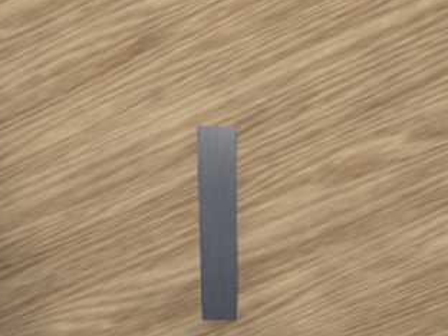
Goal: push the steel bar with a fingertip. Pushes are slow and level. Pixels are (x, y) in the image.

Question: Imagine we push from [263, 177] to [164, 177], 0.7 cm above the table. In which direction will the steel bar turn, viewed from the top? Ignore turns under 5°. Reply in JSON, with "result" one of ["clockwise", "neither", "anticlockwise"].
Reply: {"result": "anticlockwise"}
